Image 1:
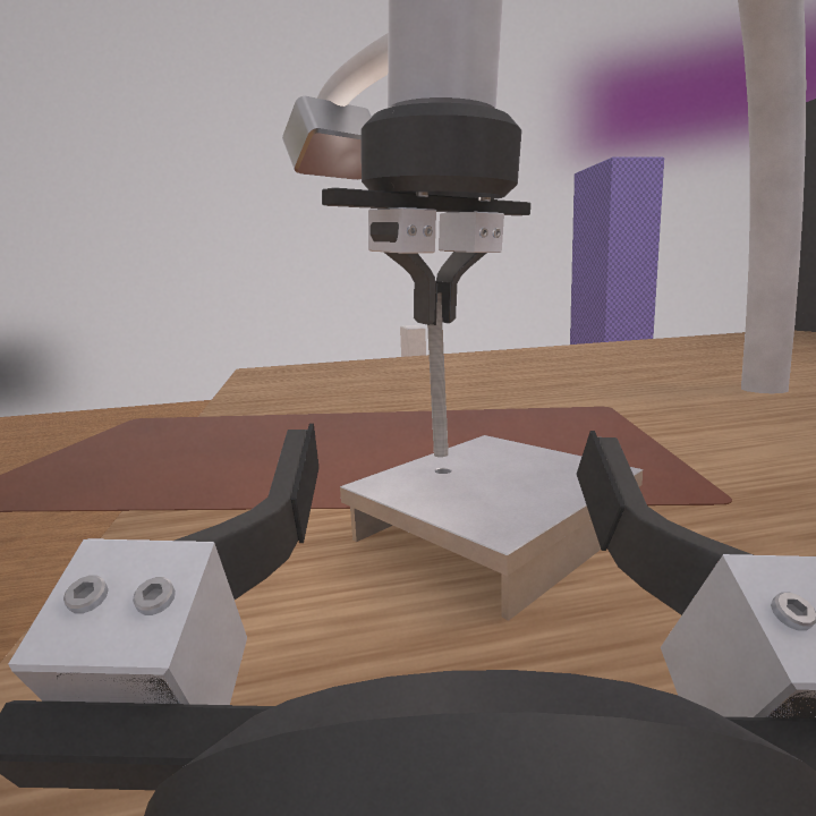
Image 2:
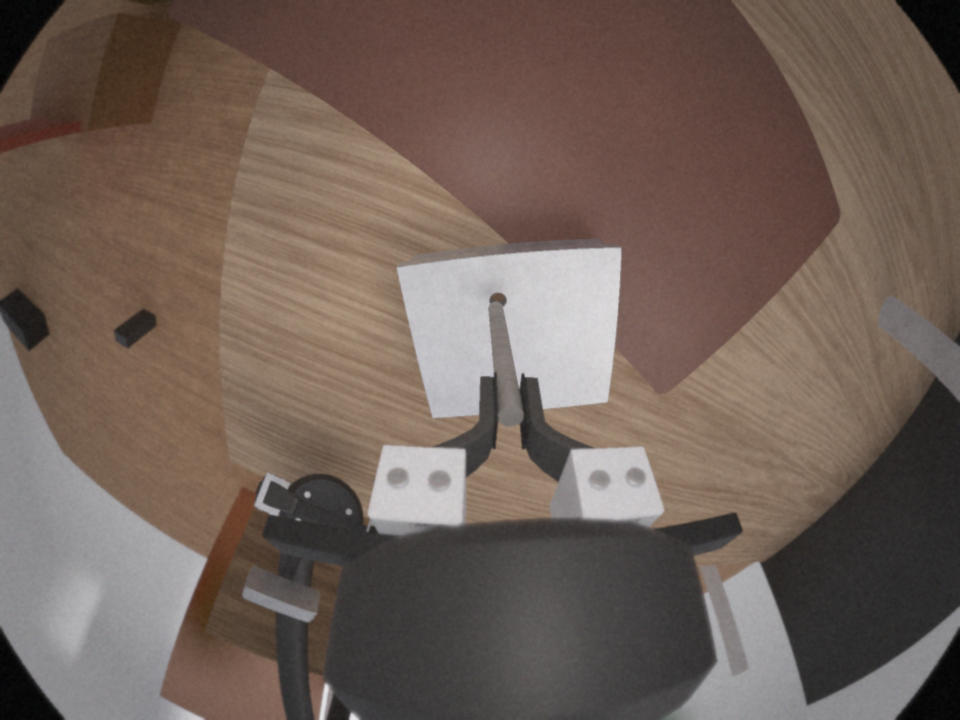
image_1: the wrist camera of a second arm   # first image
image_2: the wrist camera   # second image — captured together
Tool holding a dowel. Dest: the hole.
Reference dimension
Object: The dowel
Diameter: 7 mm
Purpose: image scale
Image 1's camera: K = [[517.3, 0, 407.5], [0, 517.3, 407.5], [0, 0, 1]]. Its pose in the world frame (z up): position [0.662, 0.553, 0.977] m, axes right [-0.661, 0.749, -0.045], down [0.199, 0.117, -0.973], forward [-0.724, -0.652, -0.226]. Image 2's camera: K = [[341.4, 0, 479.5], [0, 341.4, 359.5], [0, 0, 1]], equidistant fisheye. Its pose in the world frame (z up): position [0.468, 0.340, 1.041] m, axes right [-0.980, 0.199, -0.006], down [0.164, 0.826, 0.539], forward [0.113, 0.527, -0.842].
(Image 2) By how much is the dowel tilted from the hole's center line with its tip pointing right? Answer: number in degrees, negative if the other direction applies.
-1
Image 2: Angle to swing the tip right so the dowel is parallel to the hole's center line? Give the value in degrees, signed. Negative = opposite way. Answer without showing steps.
+1
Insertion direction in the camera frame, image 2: [0.01, -0.54, 0.84]
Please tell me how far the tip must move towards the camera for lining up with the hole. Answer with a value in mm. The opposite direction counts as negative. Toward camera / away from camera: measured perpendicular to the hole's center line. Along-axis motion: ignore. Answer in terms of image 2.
0
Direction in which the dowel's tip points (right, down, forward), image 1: [0.06, 0.98, 0.18]
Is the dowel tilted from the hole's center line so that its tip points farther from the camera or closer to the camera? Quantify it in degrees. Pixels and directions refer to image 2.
Farther, 2°
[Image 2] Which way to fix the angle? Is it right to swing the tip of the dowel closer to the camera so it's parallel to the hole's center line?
Yes
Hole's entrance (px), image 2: (498, 300)
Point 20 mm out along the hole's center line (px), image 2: (499, 318)
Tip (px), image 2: (495, 308)
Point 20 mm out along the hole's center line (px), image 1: (442, 431)
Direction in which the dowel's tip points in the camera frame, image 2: [-0.01, -0.50, 0.87]
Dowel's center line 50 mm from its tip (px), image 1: (436, 352)
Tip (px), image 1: (441, 455)
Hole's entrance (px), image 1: (443, 470)
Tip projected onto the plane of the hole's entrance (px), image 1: (441, 471)
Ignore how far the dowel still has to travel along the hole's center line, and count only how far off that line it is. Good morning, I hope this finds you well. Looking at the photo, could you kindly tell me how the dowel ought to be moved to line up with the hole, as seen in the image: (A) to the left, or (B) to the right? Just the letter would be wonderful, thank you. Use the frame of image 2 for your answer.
B
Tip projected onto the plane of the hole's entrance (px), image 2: (495, 301)
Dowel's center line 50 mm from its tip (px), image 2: (503, 364)
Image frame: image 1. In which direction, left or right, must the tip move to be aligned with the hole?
Right
